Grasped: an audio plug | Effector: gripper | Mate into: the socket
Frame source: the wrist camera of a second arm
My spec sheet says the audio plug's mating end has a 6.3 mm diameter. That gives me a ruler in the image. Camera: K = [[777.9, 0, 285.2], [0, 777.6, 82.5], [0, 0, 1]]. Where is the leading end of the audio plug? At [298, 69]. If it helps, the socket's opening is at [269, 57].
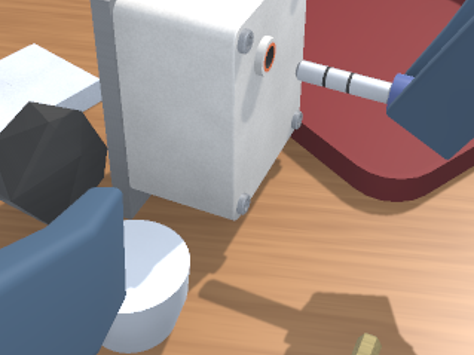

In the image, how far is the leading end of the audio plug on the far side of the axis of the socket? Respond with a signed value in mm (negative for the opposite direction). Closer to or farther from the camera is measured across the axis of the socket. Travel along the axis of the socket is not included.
9

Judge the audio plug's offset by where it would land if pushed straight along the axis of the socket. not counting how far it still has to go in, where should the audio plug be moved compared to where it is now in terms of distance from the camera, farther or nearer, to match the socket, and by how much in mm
nearer, 9 mm

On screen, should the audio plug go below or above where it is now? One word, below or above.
above

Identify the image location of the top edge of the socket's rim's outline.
[272, 45]

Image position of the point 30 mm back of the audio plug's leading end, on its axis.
[392, 94]

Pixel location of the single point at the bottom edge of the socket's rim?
[266, 68]

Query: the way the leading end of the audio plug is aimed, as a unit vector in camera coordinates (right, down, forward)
[-0.92, -0.25, 0.29]

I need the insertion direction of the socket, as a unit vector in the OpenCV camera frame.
[-0.93, -0.24, 0.28]

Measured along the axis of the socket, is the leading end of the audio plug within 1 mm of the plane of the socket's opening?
no

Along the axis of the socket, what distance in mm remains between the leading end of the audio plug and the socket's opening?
7 mm

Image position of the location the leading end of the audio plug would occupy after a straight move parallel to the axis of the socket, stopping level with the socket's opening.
[277, 64]

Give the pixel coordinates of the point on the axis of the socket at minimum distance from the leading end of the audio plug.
[290, 62]
